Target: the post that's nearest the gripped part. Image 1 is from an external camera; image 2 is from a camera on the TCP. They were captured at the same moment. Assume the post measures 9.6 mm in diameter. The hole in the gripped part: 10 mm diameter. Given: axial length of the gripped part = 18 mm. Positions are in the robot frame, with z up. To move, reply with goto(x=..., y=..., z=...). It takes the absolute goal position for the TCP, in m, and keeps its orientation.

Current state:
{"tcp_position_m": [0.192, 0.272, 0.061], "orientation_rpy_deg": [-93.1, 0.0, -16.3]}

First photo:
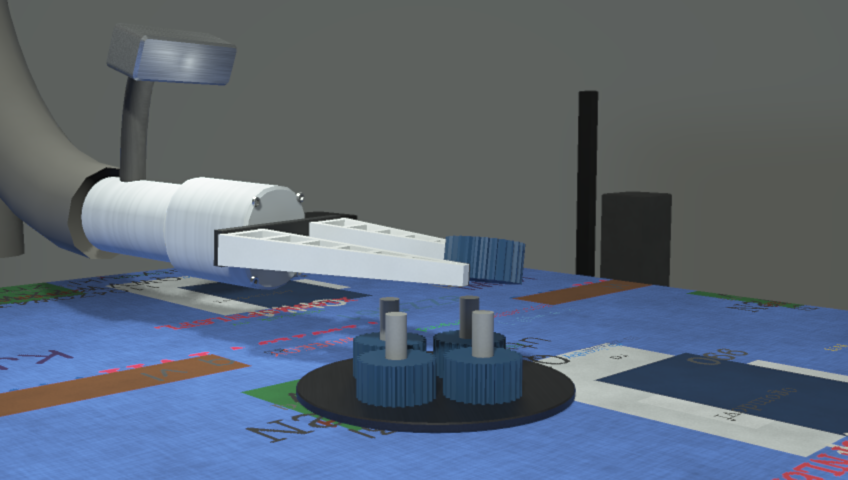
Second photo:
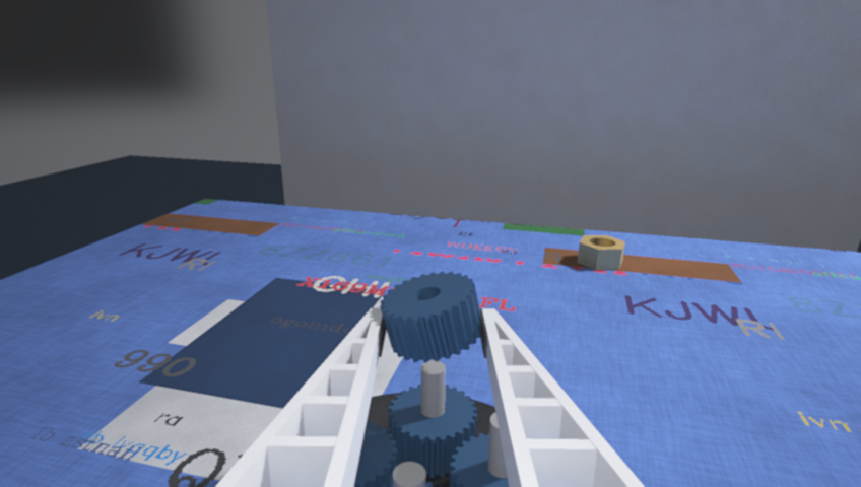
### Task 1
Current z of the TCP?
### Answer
0.061
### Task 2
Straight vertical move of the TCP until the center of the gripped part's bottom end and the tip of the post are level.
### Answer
goto(x=0.192, y=0.272, z=0.047)
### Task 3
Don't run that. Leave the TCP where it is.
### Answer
goto(x=0.192, y=0.272, z=0.061)
